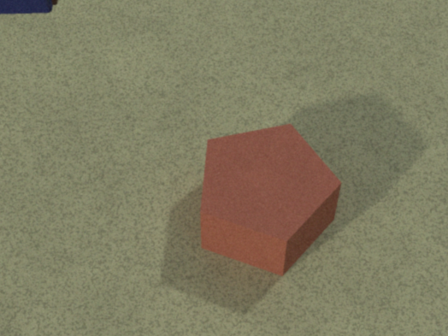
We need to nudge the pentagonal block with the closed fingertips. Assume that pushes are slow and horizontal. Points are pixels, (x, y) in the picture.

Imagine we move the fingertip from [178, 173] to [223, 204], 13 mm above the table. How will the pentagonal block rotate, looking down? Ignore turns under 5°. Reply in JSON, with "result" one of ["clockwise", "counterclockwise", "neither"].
{"result": "counterclockwise"}
